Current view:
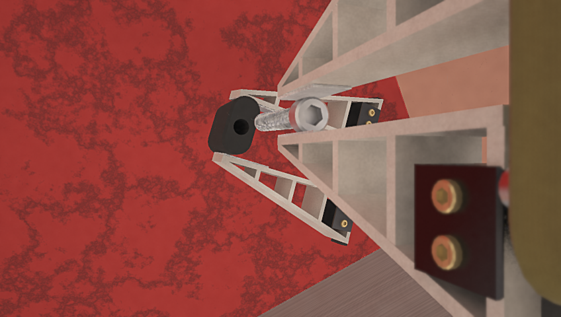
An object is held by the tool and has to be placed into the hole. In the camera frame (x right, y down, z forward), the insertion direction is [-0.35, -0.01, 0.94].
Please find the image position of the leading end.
[262, 122]

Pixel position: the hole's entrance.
[241, 126]

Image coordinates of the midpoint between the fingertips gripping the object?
[294, 117]

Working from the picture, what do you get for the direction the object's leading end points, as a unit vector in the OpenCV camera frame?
[-0.36, -0.04, 0.93]

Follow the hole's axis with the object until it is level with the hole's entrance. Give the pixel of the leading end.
[244, 126]

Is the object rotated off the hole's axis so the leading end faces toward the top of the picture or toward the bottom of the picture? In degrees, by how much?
2 degrees up

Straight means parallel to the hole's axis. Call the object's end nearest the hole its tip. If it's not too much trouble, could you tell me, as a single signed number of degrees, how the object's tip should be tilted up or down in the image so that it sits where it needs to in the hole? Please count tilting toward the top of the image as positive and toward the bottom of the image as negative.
-2°

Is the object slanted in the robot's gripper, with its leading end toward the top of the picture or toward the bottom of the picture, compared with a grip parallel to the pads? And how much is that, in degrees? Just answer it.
2 degrees up

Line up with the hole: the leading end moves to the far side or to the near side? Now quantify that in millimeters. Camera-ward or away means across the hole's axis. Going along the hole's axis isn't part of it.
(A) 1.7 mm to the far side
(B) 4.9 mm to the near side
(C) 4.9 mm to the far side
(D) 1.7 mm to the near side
D

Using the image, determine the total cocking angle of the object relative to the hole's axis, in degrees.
2
